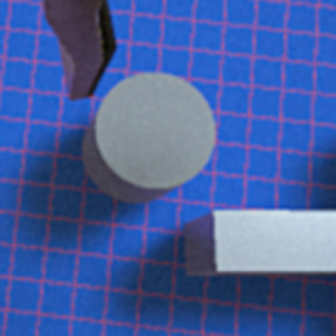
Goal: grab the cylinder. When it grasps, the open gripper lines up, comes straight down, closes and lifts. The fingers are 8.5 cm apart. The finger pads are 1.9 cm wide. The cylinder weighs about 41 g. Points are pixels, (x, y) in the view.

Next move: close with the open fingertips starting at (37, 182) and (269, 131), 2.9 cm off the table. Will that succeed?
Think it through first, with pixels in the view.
Way in: clear.
The fingers overlap it by 0.4 cm from their tips.
Width at the pads: 4.1 cm
Once gripped, the pads press on it head-on.
Weight: about 41 g
Center of mass: (144, 141), 0.8 cm horizontally from the middle of where it's gripped
The pads can hold that.
Answer: Yes
